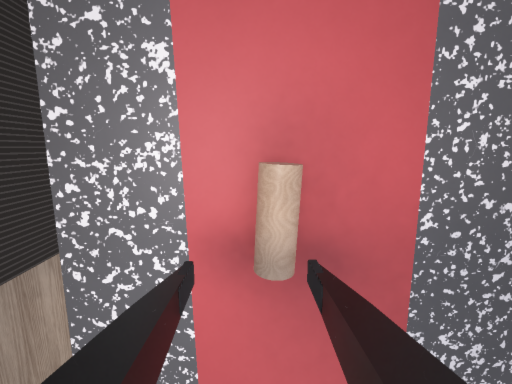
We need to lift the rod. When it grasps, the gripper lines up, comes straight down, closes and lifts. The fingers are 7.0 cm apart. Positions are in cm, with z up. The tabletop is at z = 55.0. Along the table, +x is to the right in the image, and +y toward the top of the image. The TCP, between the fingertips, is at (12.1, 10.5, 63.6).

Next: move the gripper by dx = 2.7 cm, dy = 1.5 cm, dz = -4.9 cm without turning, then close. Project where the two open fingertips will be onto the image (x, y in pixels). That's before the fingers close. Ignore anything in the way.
(240, 224) and (326, 223)

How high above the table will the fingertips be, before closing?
3.7 cm

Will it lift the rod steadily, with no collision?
No.
